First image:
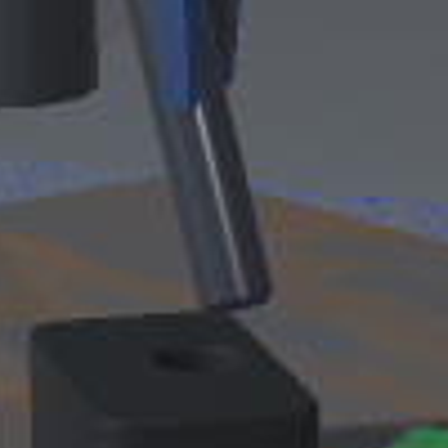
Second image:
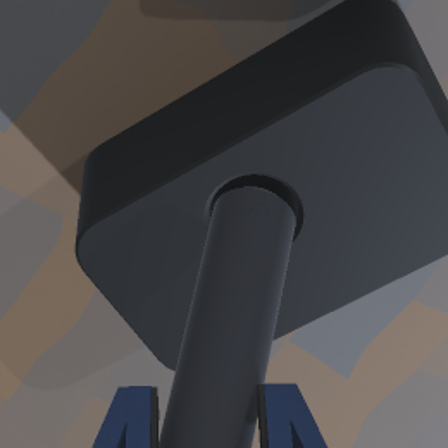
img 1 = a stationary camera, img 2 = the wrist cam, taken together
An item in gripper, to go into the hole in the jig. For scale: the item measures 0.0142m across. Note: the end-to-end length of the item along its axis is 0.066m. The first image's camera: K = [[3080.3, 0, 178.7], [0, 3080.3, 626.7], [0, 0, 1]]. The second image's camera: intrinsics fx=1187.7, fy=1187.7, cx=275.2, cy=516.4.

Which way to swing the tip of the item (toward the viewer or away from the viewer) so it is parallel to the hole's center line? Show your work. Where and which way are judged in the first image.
If it were straight, the item would be seen about 75° from end-on
It's seen about 92° from end-on
Its back end leans 92 - 75 = 17° away from the viewer, so its tip points toward the viewer
So: away

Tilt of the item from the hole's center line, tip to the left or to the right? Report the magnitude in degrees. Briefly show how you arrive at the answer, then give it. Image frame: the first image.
Tip at [239, 310]
30 mm back along its center line: [200, 149]
If it were straight, that would be at [239, 147]
The difference has a component of 39.0 px to the left
At about 5.54 px/mm, that's 39.0 / 5.54 = 7.0 mm
Its back end leans asin(7.0 / 30) = 13° that way, so its tip points to the right
So: 13 degrees right

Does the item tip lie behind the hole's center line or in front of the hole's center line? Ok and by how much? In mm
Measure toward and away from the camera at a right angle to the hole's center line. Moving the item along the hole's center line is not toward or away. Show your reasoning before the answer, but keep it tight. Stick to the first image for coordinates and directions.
The first image: tip at [239, 310], hole at [197, 358]
The second image: tip at [256, 207], hole at [253, 217]
Let g be the gap along the axis, d the offset away from the first image's camera, and s the offset to the right in the first image
s ≈ 7.6 mm
In the first image it looks 8.7 mm out along the axis: 0.96 g + 0.27 d = 8.7
In the second image it looks 0.6 mm across the axis (right is positive): -0.98 d - 0.21 s = 0.6
Solving: g = 9.7 mm, d = -2.2 mm
So: 2.2 mm in front

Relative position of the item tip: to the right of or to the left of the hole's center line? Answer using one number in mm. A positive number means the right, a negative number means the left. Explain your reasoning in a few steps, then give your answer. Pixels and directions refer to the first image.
Tip at [239, 310], hole at [197, 358]
Gap along the axis ≈ 9.7 mm
Pushed straight in, it lands at [239, 361]
Its miss has a component of 41.5 px to the right
Scale that way ≈ 5.43 px/mm
Offset = 41.5 / 5.43 = 7.6 mm
So: 7.6
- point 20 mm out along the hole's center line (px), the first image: [197, 252]
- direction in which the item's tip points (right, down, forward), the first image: [0.24, 0.97, 0.06]
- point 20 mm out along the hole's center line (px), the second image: [258, 282]
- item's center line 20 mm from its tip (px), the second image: [236, 302]
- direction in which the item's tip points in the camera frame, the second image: [0.16, -0.89, 0.43]
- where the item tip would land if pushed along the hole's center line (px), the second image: [254, 177]
